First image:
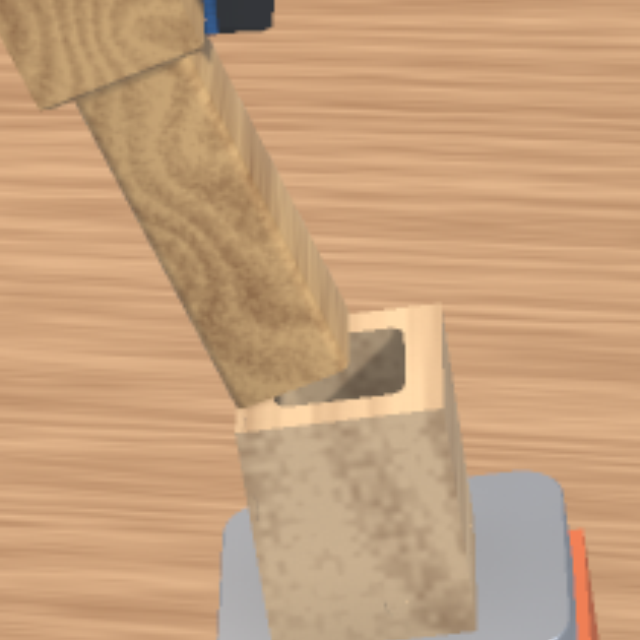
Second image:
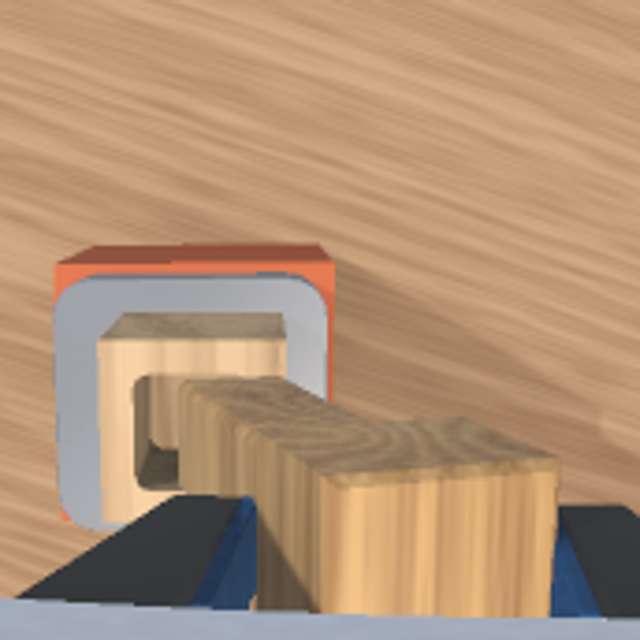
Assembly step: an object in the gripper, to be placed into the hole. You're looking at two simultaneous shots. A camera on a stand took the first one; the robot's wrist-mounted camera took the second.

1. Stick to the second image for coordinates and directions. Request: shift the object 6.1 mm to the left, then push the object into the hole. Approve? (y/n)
No. Tilt the object's rear end 16° to the left, pivoting on its tip. Then make that move, and guide it straight in.
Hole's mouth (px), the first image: (339, 367)
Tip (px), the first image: (292, 358)
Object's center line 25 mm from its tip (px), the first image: (215, 210)
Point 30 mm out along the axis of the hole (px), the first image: (308, 173)
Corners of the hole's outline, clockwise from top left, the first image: (276, 341), (404, 326), (404, 392), (274, 408)
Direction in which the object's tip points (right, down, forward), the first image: [0.39, 0.82, 0.42]
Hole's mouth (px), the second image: (192, 433)
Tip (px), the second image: (232, 433)
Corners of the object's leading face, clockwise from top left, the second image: (176, 380), (286, 375), (286, 484), (178, 492)
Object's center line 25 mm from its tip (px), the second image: (282, 471)
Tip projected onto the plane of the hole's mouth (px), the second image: (233, 430)
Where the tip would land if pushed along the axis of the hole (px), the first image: (295, 374)

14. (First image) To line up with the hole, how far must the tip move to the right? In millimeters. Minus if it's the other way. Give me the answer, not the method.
+6.1
